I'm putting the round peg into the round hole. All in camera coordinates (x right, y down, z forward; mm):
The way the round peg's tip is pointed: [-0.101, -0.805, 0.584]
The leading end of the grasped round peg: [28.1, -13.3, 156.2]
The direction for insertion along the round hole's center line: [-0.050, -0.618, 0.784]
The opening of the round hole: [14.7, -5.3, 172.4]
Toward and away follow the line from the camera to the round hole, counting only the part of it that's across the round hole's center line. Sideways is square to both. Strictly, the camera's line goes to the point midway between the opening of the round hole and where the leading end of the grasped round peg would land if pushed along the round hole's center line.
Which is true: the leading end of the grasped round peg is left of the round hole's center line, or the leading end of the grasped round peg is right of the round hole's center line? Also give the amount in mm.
17.1 mm right
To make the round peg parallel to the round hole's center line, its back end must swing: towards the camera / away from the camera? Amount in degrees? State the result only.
16° towards
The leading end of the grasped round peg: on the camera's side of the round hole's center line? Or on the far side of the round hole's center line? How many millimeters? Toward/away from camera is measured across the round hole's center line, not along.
11.8 mm to the camera's side
